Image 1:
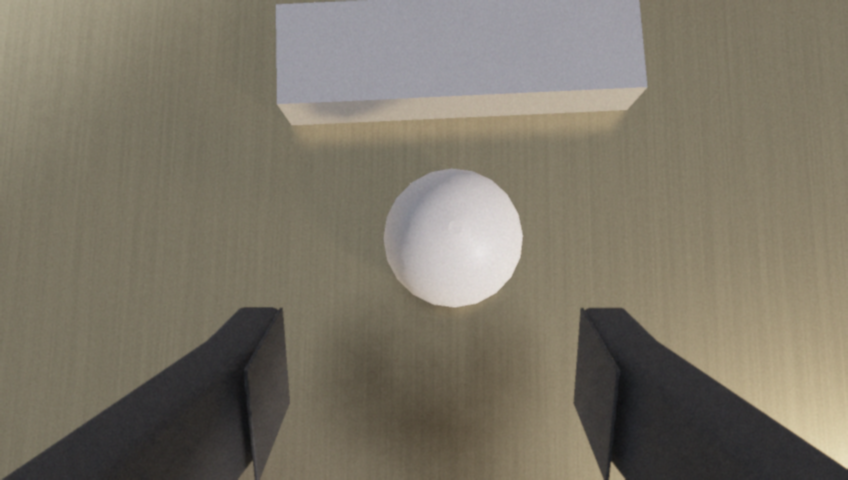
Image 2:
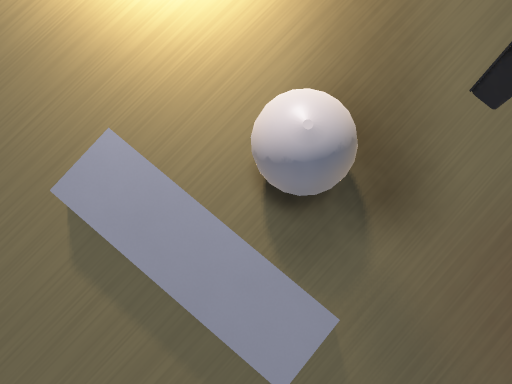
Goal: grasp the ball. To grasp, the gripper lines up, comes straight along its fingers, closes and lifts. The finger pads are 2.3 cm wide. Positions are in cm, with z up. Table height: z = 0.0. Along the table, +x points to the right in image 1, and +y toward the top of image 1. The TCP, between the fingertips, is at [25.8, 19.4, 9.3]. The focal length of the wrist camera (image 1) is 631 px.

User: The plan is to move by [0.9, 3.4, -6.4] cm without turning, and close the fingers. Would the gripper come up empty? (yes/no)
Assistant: no

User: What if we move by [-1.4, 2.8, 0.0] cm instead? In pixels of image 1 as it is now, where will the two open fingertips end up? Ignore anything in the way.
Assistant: [227, 229] and [508, 228]

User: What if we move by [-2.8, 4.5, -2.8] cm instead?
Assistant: [214, 186] and [446, 185]
